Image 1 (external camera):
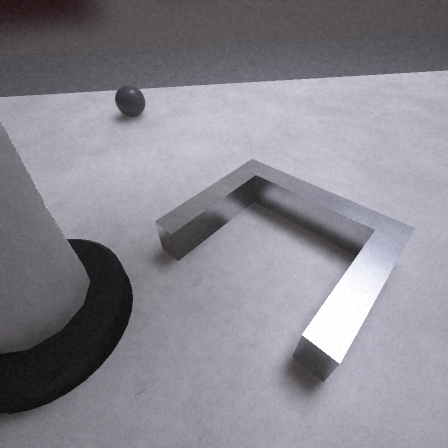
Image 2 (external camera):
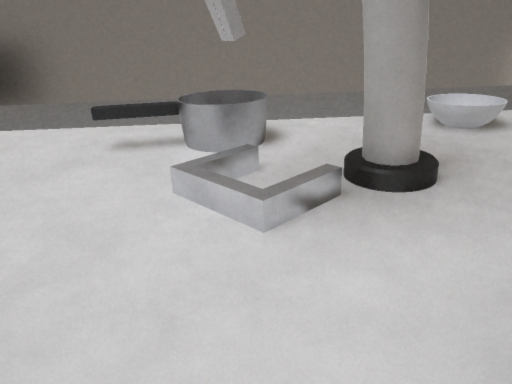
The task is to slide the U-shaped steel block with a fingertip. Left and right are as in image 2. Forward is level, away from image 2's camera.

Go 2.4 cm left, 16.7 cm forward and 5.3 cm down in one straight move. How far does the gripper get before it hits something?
All the way
